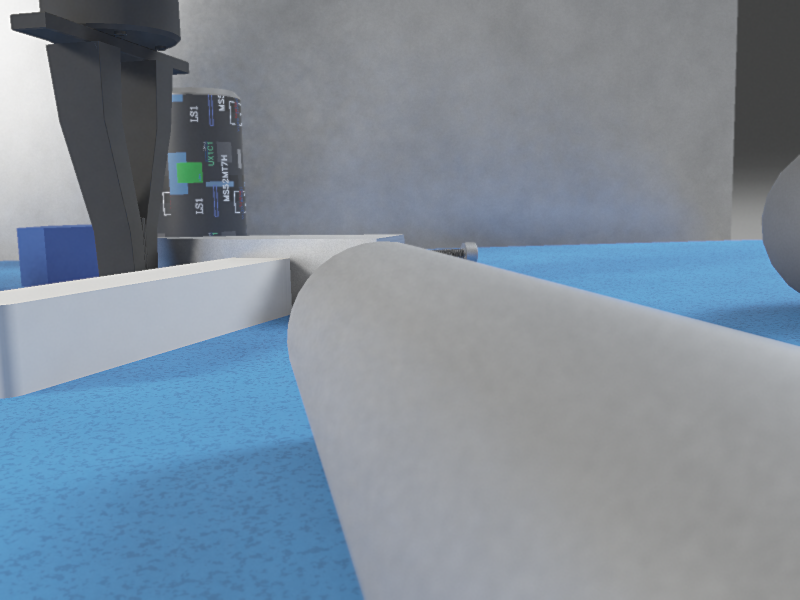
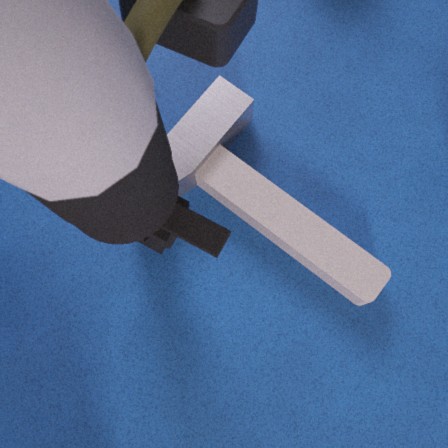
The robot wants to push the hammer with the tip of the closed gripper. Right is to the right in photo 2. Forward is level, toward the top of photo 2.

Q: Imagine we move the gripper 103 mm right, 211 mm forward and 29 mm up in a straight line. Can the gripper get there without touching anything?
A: No.
